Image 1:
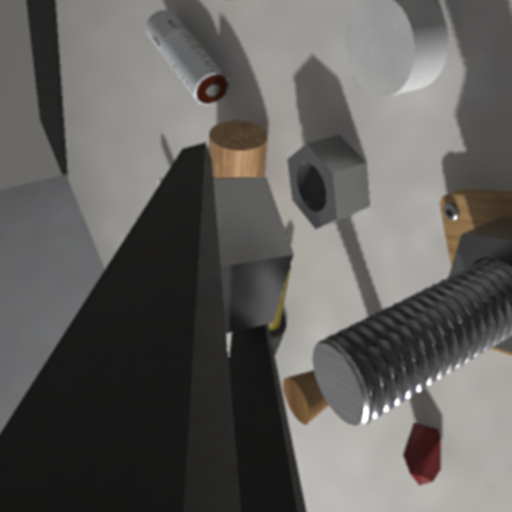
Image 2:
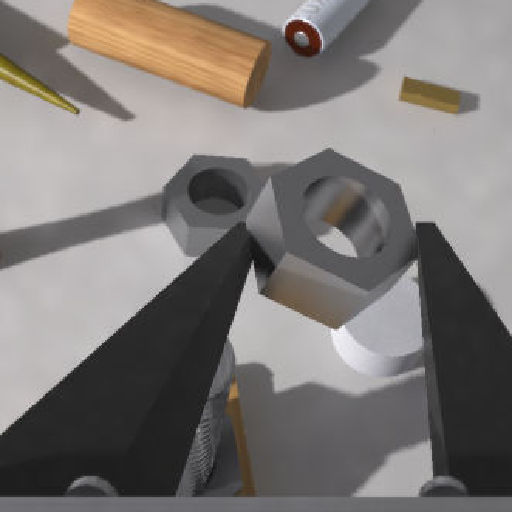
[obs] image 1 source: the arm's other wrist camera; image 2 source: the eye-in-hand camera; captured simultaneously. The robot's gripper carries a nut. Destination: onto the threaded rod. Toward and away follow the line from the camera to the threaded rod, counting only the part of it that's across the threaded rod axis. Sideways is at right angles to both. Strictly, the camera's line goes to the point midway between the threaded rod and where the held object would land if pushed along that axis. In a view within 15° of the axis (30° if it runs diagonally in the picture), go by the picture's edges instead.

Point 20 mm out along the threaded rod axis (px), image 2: (194, 305)
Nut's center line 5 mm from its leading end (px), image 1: (230, 248)

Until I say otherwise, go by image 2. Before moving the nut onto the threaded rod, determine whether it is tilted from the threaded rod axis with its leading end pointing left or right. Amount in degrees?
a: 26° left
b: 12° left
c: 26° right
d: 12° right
b

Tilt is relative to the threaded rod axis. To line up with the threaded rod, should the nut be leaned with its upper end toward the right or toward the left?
Its upper end should be leaned toward the left.

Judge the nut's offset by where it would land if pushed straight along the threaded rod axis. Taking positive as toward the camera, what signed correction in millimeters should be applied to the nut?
+27.8 mm

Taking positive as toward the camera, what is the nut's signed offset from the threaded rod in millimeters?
-27.8 mm
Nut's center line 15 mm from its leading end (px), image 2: (343, 220)
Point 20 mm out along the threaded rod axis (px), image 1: (257, 427)
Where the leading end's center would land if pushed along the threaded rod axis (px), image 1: (267, 238)
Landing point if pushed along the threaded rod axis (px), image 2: (313, 269)
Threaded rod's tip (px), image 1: (336, 383)
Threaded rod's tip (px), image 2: (187, 358)
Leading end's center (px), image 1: (249, 245)
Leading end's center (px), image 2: (317, 257)
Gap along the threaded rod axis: 4.9 mm

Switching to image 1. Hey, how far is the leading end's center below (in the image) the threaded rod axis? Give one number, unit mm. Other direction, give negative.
-35.4

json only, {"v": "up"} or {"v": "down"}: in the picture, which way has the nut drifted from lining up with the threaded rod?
{"v": "up"}

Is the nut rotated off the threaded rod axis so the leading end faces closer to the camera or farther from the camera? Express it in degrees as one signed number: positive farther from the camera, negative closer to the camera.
8

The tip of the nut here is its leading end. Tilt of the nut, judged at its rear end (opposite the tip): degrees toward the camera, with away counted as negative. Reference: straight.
8°
